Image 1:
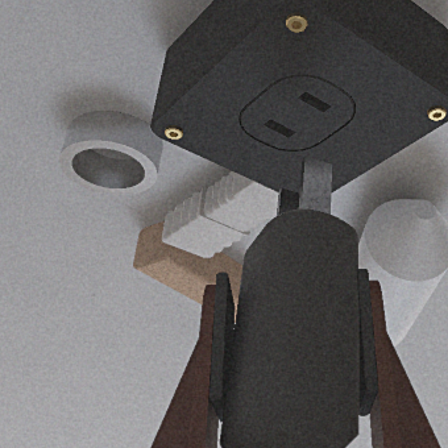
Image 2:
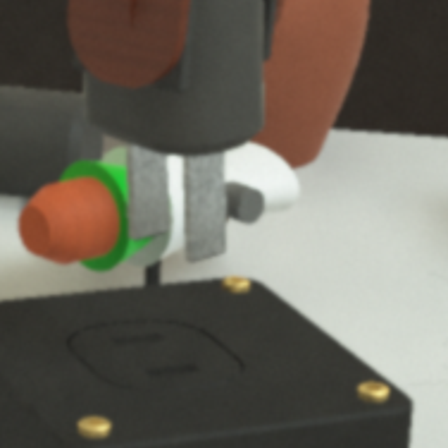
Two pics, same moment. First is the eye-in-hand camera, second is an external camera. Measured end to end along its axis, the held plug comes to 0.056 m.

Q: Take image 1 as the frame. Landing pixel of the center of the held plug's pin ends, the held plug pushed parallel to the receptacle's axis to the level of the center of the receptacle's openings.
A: (306, 120)
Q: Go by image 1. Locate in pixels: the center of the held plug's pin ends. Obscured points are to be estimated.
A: (304, 177)
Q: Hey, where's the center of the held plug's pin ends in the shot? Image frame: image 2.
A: (177, 246)
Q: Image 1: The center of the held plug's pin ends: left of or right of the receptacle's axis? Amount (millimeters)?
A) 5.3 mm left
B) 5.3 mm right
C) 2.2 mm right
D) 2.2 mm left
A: C
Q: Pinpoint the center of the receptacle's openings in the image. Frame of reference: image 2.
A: (154, 354)
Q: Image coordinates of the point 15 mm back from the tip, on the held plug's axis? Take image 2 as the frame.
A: (174, 143)
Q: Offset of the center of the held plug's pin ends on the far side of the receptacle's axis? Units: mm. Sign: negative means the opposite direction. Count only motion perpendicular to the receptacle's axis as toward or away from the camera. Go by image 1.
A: 1.7
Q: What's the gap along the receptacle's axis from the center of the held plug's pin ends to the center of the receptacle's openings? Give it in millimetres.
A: 15.8 mm
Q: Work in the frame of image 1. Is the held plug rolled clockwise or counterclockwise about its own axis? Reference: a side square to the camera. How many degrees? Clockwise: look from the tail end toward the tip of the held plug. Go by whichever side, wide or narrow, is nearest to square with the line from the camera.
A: 22° clockwise
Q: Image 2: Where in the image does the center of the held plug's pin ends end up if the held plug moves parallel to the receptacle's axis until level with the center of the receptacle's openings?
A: (172, 352)
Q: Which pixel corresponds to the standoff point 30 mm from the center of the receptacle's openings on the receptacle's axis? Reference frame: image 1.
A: (292, 229)
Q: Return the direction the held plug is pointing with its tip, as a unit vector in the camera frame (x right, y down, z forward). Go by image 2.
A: [0.02, 0.94, 0.35]
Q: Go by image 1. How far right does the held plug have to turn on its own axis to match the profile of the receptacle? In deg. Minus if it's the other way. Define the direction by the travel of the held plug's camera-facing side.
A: 15
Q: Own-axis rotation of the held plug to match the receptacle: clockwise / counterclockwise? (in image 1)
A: Clockwise
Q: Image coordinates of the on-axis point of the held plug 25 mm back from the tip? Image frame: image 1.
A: (297, 279)
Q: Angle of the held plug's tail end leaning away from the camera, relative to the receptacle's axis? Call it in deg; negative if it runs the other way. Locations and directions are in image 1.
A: -3
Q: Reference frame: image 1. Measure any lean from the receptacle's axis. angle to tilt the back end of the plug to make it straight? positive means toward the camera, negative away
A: -3°
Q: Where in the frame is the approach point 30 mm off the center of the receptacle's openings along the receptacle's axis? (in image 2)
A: (163, 150)
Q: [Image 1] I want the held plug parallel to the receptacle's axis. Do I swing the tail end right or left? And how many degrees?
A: 2° right
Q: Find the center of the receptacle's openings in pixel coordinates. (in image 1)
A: (296, 115)
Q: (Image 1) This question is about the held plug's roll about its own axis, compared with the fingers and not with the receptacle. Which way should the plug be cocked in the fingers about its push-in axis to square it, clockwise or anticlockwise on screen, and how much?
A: anticlockwise, 24°
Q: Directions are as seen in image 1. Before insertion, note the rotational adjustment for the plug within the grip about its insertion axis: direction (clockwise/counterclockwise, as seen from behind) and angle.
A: Counterclockwise, 24°
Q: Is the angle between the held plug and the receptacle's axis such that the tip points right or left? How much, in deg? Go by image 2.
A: 4° right
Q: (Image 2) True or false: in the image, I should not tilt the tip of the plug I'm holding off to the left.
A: False
